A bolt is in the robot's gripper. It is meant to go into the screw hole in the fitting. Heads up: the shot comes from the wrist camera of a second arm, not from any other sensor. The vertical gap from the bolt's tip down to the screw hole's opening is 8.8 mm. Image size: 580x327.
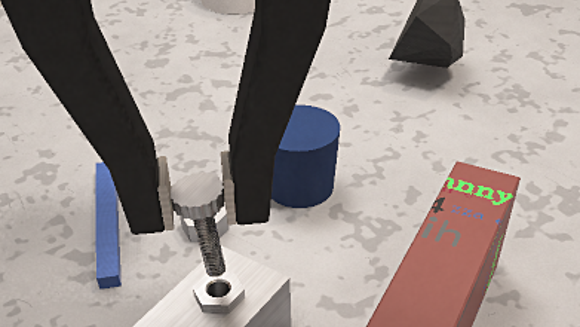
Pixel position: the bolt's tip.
(216, 270)
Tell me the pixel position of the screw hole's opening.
(218, 288)
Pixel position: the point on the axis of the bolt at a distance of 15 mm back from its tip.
(206, 232)
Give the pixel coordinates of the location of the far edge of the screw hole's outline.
(217, 280)
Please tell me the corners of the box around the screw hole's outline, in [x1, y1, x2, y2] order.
[207, 280, 229, 296]
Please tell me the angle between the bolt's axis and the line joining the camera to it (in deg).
46 degrees
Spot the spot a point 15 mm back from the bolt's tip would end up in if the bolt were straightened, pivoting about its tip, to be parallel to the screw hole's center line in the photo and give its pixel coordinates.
(211, 231)
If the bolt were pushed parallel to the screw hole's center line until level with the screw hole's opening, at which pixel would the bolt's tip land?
(219, 291)
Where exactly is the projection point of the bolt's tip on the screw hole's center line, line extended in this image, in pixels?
(215, 267)
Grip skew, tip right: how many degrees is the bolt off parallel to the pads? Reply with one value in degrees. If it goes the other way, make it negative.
5
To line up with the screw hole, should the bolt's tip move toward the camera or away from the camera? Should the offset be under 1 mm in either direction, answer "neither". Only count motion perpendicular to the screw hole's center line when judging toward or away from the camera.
Away
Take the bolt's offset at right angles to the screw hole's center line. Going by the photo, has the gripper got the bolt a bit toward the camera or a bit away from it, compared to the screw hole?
A bit toward the camera, 1 mm.
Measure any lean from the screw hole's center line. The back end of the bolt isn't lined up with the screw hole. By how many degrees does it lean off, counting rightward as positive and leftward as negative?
-4°
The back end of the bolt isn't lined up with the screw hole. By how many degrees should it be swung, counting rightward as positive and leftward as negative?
+4°
